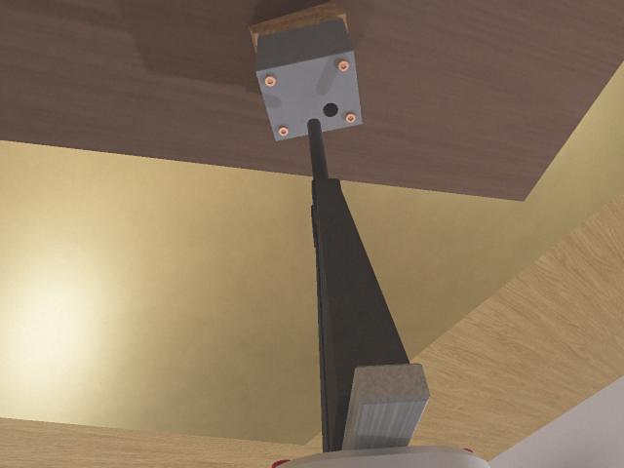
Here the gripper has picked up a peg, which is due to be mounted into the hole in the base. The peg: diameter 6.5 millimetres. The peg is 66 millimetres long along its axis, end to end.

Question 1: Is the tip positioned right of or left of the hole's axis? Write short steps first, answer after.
Tip at (313, 123), hole at (330, 110)
Gap along the axis ≈ 10.6 mm
Pushed straight in, it lands at (312, 112)
Its miss has a component of 18.4 px left
Scale that way ≈ 2.04 px/mm
Offset = 18.4 / 2.04 = 9.0 mm
Answer: left
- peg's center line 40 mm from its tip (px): (320, 173)
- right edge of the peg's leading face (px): (318, 122)
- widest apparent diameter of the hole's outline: 16 px
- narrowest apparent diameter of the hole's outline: 14 px
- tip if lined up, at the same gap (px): (332, 121)
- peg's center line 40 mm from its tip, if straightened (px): (320, 173)
